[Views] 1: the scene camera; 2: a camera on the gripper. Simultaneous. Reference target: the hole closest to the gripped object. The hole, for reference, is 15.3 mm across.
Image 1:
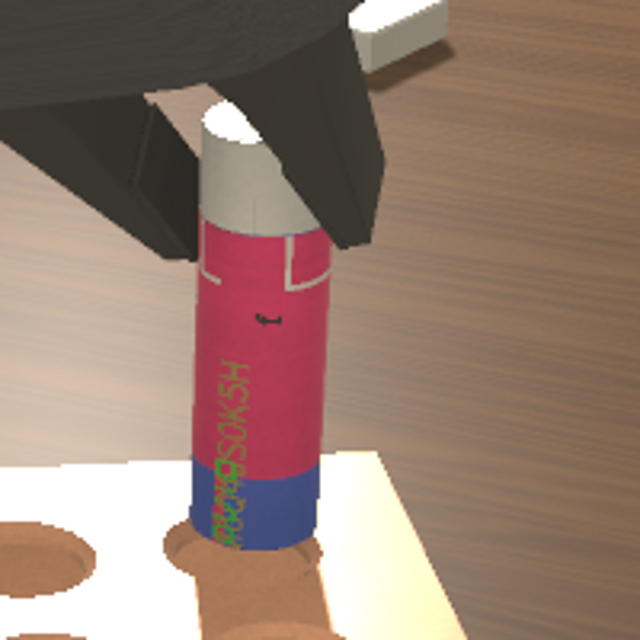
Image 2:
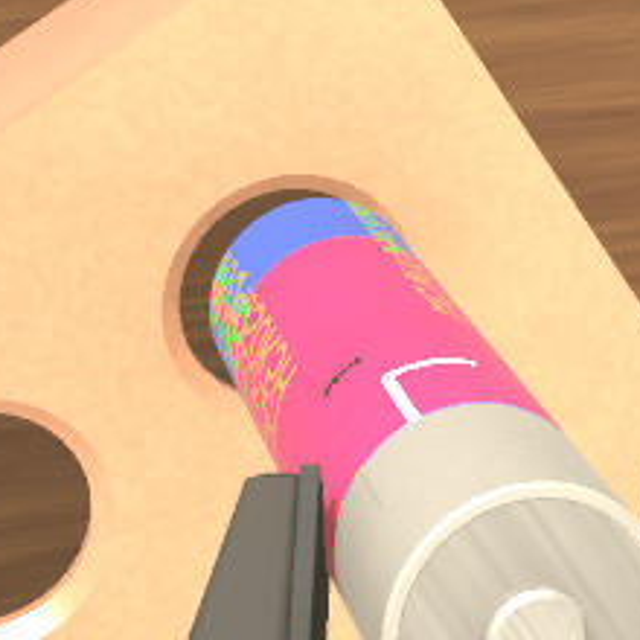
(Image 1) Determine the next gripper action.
Shift the gripped object 1.2 mm left and 0.7 mm toward the camera. Then slide it straight in.
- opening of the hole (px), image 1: (241, 548)
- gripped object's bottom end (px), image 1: (253, 522)
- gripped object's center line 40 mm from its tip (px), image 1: (266, 202)
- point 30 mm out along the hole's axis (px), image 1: (250, 313)
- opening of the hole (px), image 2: (292, 301)
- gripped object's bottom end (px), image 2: (313, 299)
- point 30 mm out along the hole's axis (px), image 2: (396, 468)
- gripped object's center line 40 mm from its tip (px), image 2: (473, 543)
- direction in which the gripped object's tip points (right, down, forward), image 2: [-0.28, -0.11, 0.95]
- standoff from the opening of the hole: 3.1 mm
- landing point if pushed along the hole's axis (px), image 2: (304, 285)
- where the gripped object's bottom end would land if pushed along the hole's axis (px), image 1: (252, 545)
